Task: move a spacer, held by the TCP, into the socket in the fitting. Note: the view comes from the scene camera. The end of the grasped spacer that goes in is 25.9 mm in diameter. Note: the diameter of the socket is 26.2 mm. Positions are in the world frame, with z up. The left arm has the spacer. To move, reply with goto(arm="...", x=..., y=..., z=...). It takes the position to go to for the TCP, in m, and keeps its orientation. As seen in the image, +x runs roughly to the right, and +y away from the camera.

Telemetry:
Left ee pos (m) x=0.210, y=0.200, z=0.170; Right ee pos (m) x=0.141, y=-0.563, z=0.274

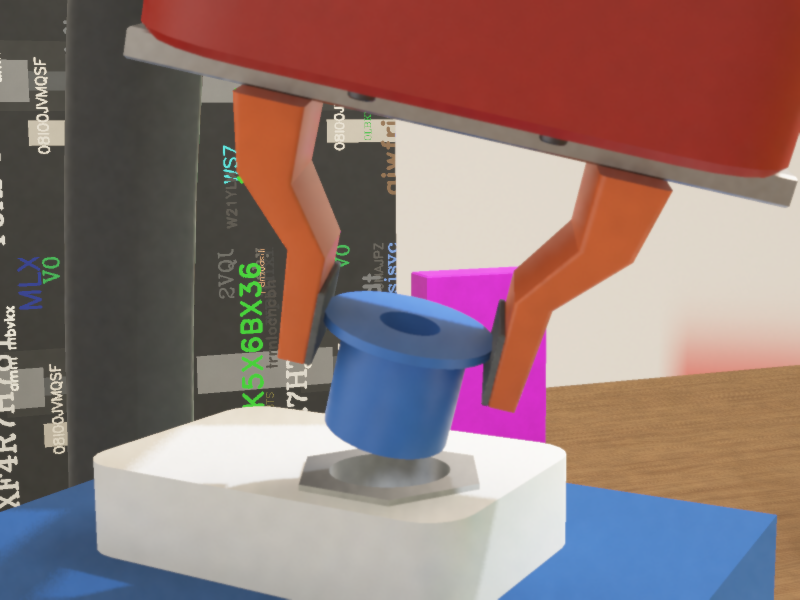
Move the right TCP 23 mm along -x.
goto(arm="right", x=0.118, y=-0.563, z=0.274)
